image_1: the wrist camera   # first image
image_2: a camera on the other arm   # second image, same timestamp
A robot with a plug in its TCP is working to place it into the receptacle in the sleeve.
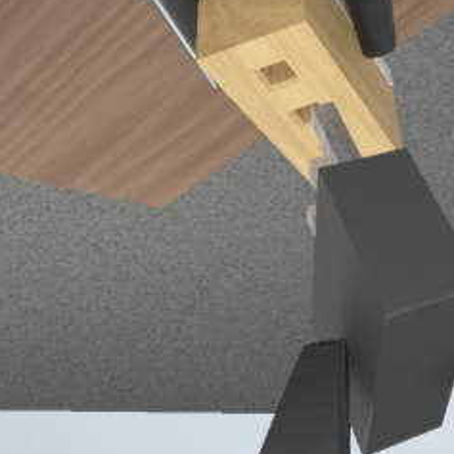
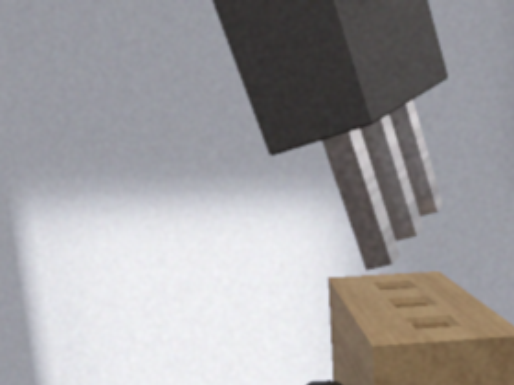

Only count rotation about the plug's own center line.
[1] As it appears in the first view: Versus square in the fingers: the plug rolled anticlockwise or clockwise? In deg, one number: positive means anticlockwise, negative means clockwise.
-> -8
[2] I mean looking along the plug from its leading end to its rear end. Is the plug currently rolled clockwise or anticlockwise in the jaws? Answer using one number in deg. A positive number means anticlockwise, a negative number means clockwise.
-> 8
